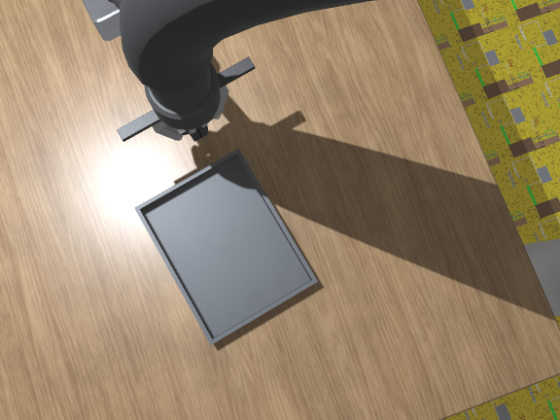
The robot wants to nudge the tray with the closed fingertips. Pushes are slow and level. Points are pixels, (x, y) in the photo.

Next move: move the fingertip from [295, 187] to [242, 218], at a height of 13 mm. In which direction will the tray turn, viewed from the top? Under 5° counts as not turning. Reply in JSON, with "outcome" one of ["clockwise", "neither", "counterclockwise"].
{"outcome": "counterclockwise"}
